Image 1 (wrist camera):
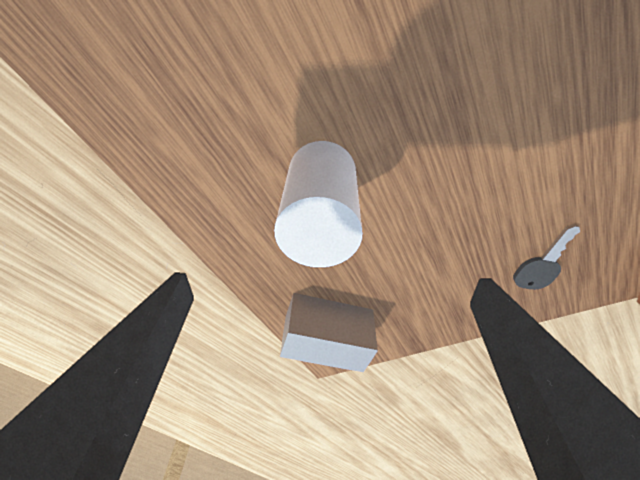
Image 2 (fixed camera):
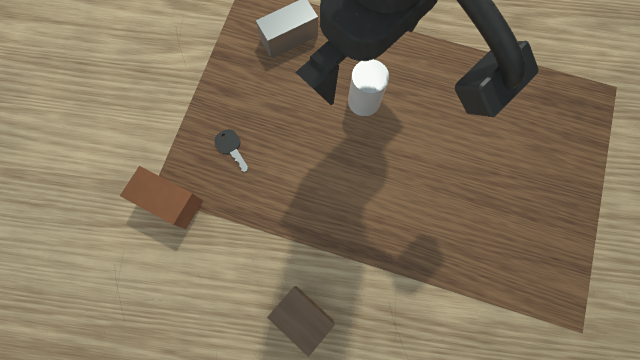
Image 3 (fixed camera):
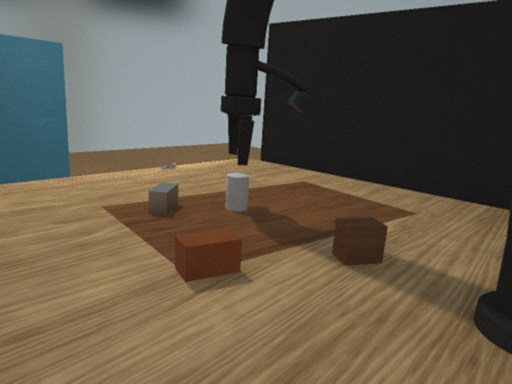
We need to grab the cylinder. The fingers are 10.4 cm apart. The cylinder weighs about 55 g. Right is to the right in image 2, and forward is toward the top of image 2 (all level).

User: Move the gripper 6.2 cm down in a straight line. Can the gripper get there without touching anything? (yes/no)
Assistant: yes
